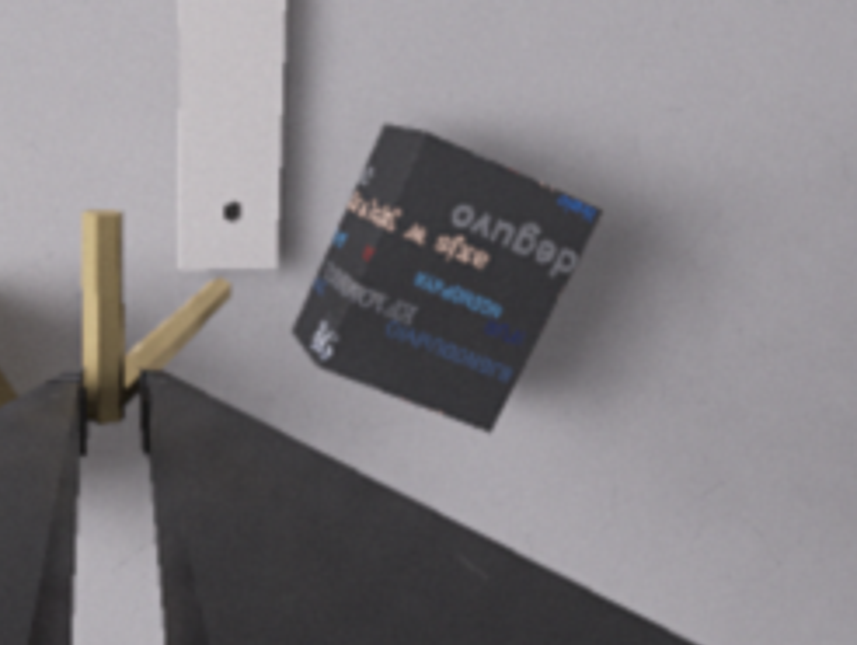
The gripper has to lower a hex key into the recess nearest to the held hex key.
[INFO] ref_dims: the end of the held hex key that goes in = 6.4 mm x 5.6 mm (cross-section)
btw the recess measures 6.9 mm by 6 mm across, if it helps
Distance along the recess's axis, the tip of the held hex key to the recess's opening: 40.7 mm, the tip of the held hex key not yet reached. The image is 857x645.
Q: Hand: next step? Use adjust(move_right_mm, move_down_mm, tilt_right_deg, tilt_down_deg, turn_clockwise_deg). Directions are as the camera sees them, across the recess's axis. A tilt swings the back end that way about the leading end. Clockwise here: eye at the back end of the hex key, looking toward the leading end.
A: adjust(8.5, -12.6, 19, 0, 0)
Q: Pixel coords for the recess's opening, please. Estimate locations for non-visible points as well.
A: (234, 212)
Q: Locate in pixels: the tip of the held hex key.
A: (220, 289)
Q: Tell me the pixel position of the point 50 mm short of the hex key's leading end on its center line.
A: (164, 343)
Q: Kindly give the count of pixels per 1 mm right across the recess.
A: 3.6
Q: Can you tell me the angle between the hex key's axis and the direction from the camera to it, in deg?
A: 17°
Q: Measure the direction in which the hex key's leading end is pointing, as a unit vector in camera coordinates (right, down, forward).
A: [0.23, -0.25, 0.94]
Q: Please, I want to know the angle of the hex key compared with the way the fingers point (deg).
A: 19°
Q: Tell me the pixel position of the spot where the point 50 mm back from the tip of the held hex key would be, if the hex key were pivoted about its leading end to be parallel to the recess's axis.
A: (251, 346)
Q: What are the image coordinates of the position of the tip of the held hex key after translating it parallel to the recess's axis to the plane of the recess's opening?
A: (203, 258)
